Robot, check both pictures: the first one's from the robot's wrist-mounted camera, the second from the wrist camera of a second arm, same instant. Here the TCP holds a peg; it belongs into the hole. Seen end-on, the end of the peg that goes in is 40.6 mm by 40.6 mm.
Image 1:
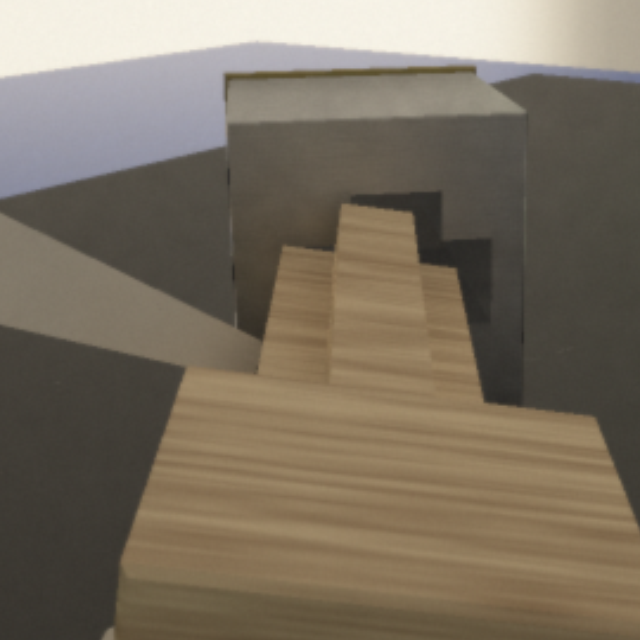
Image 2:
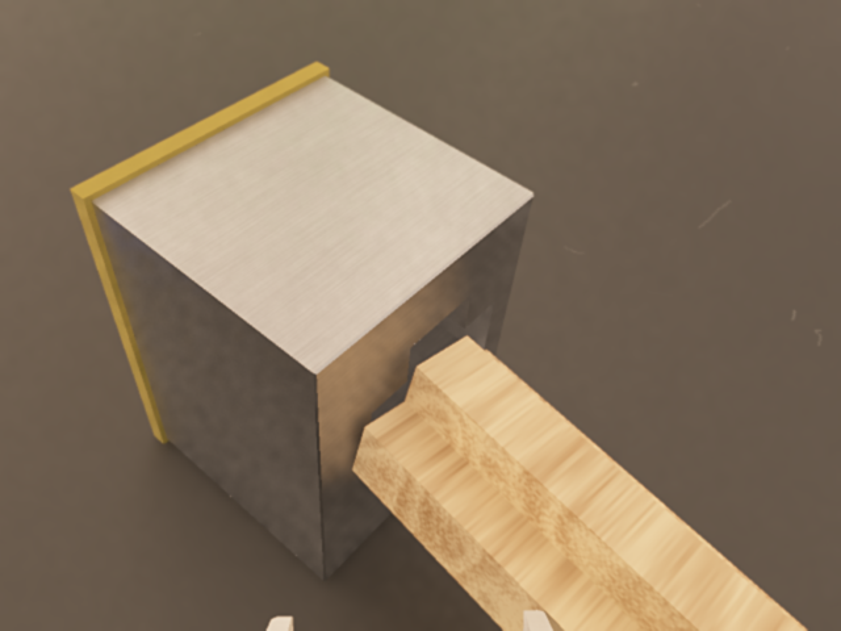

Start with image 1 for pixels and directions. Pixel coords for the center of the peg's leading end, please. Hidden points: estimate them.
[364, 289]
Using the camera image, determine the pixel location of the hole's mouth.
[397, 285]
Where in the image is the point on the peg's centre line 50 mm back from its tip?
[364, 389]
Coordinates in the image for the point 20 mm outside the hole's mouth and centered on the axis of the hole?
[409, 315]
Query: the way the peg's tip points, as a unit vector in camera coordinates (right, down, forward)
[-0.01, -0.30, 0.95]
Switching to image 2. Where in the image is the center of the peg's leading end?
[421, 407]
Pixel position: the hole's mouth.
[432, 381]
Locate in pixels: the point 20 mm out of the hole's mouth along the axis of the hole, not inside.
[498, 428]
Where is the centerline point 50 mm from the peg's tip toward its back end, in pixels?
[583, 562]
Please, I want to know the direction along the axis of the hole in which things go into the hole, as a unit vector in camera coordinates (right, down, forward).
[-0.76, -0.52, 0.38]
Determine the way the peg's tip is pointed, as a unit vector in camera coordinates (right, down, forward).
[-0.69, -0.61, 0.39]
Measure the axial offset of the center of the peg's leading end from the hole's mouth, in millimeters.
3.2 mm
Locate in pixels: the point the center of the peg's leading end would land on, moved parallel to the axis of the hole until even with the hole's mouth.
[411, 399]
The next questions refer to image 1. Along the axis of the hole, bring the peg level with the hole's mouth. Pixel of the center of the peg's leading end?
[363, 285]
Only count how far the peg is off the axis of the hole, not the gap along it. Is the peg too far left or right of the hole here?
left
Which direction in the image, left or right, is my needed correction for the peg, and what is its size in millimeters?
Right, 7.6 mm
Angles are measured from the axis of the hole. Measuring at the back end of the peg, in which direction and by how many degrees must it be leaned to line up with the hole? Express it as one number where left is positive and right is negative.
-7°
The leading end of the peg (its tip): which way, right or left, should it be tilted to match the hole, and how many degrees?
Left, 7°
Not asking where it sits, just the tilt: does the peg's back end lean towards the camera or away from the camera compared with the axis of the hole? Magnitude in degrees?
Away, 1 deg
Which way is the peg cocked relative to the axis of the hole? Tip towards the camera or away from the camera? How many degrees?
Towards, 1 deg
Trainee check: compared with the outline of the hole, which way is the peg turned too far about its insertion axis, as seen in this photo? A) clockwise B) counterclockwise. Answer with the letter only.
A
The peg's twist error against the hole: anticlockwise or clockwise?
The twist error is clockwise.
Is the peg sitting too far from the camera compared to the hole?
No
